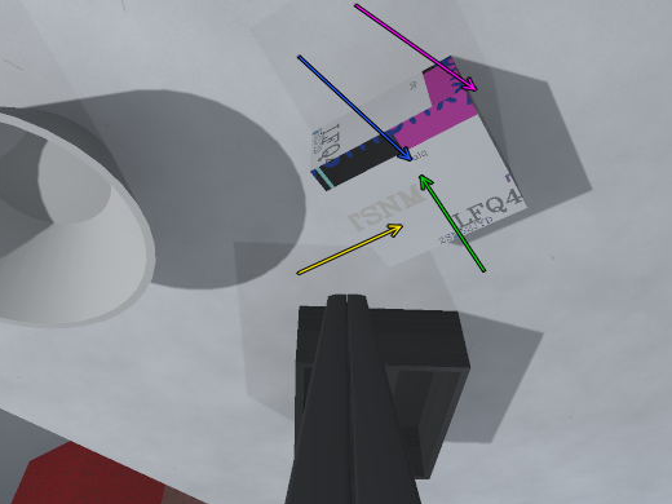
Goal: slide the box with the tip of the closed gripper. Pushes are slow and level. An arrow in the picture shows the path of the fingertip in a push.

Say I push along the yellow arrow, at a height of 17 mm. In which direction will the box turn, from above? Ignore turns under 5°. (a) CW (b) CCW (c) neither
b
